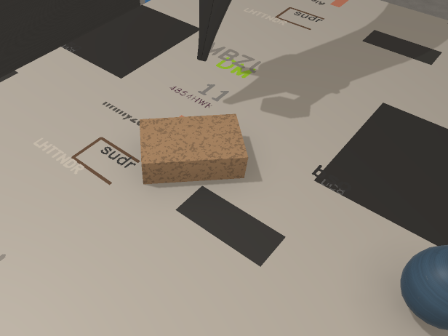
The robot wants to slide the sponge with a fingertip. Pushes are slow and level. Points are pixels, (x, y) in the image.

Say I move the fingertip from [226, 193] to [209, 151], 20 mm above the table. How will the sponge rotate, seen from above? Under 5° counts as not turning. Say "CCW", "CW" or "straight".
CCW
